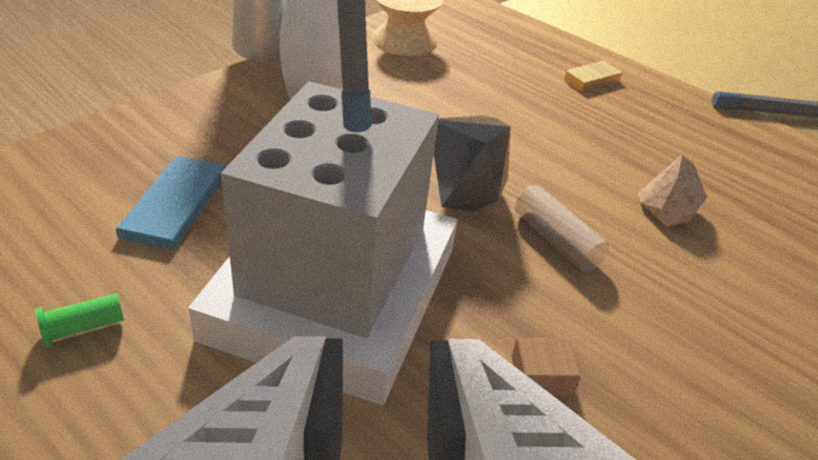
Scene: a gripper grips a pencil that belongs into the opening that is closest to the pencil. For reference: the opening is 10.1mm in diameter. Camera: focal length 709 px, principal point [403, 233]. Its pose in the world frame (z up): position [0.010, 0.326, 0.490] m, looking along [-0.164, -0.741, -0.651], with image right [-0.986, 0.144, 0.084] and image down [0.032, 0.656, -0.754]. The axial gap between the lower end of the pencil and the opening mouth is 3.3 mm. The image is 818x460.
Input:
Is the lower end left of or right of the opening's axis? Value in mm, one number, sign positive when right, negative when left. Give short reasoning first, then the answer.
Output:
Lower end at [357, 128], opening at [352, 142]
Gap along the axis ≈ 3.3 mm
Pushed straight in, it lands at [357, 136]
Its miss has a component of 4.9 px right
Scale that way ≈ 2.98 px/mm
Offset = 4.9 / 2.98 = 1.6 mm
Answer: +1.6

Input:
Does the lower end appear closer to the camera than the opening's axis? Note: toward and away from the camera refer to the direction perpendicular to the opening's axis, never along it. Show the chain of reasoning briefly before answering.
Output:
Lower end at [357, 128], opening at [352, 142]
Gap along the axis ≈ 3.3 mm
Pushed straight in, it lands at [357, 136]
Its miss has a component of 6.8 px farther from the camera
Scale that way ≈ 1.65 px/mm
Offset = 6.8 / 1.65 = 4.1 mm
Answer: No

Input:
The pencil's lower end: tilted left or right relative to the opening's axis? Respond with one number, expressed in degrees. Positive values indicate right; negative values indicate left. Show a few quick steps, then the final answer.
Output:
Lower end at [357, 128]
30 mm back along its center line: [353, 38]
If it were straight, that would be at [361, 45]
The difference has a component of 9.2 px left
At about 3.22 px/mm, that's 9.2 / 3.22 = 2.9 mm
Its top leans asin(2.9 / 30) = 6° that way, so its lower end points right
Answer: +6

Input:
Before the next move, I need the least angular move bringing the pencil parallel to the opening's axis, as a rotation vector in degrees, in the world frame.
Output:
[-11, -4, 0]

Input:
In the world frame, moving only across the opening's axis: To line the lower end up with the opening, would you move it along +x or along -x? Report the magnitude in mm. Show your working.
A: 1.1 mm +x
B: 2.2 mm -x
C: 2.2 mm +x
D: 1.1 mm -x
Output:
Move right ≈ -1.7 mm, along [-0.99, 0.12, 0.00]
Move farther from the camera ≈ -4.1 mm, along [-0.12, -0.99, 0.00]
x: -1.7 × -0.99 + -4.1 × -0.12 = 2.2 mm
Answer: C

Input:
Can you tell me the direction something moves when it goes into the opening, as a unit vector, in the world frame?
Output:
[0.00, 0.00, -1.00]

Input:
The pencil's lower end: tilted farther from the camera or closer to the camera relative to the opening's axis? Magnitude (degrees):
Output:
Closer, 11°

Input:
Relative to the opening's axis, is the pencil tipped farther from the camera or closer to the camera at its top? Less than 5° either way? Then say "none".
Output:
Farther

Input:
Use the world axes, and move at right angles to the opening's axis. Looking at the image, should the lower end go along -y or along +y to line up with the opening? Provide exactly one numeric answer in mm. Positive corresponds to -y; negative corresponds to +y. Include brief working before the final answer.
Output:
Move right ≈ -1.7 mm, along [-0.99, 0.12, 0.00]
Move farther from the camera ≈ -4.1 mm, along [-0.12, -0.99, 0.00]
y: -1.7 × 0.12 + -4.1 × -0.99 = 3.9 mm
Answer: -3.9
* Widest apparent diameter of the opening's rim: 30 px
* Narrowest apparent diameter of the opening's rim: 17 px
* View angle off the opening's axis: 56°
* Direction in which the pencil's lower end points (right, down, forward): [0.02, 0.86, 0.51]
